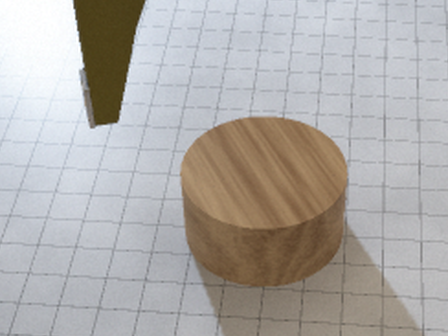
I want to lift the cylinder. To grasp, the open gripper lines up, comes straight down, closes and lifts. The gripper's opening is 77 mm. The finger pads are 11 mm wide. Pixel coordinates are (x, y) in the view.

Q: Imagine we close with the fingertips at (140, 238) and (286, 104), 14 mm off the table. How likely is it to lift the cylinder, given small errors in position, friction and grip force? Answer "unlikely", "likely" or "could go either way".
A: could go either way
